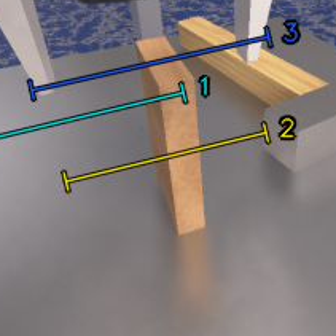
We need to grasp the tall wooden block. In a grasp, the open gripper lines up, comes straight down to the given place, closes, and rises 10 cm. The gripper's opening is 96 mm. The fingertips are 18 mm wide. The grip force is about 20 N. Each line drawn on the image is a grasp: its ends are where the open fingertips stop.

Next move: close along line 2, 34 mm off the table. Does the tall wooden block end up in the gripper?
Yes.
